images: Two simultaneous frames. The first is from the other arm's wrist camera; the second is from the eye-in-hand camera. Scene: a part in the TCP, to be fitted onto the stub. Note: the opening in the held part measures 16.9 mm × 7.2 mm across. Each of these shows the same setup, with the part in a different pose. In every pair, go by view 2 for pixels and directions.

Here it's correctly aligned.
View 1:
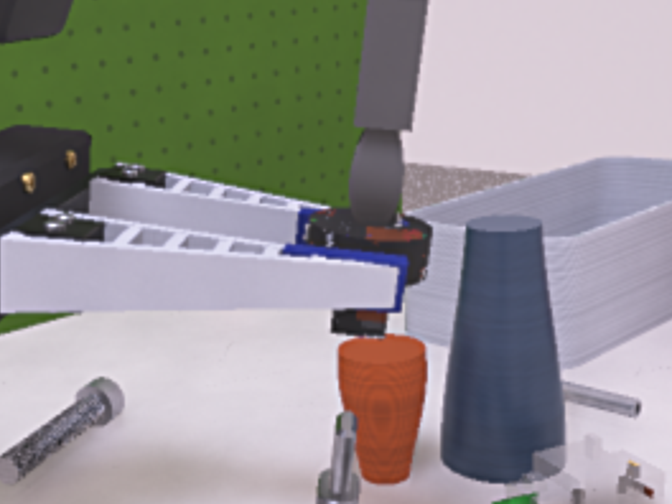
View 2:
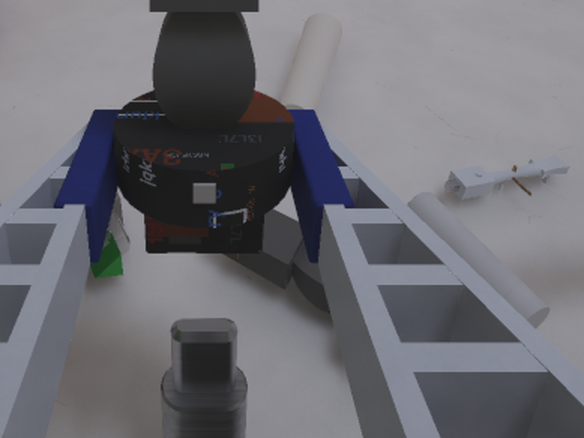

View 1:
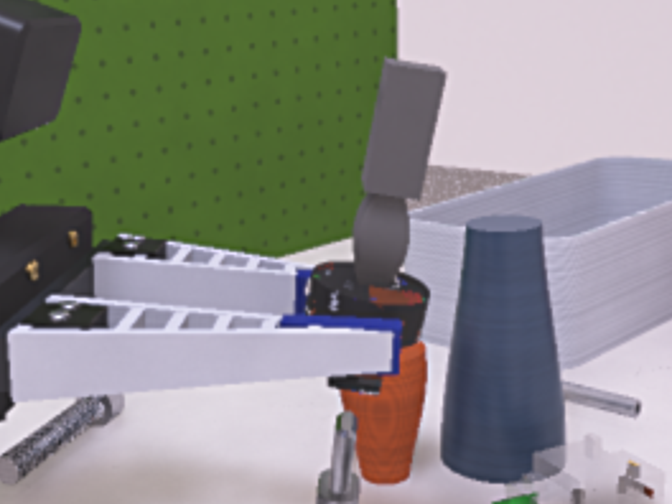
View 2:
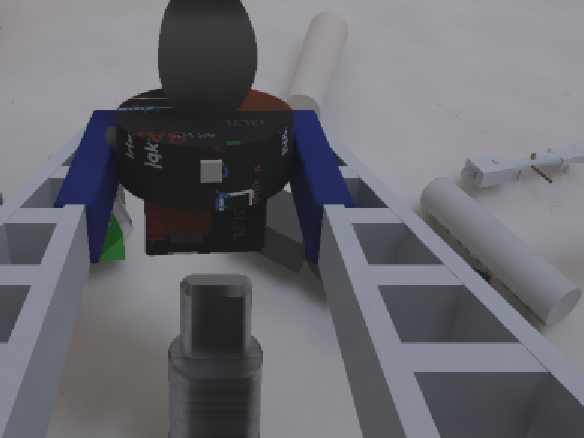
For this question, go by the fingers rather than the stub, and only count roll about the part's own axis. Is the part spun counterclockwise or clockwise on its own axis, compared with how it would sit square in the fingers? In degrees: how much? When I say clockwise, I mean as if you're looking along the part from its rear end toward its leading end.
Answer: counterclockwise, 4 deg

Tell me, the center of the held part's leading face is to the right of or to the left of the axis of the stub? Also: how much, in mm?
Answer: left, 2.8 mm

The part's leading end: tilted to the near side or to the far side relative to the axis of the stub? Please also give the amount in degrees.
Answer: near side, 4 deg

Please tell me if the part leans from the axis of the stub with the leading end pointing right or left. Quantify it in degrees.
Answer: 0 deg
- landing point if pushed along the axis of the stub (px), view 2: (203, 279)
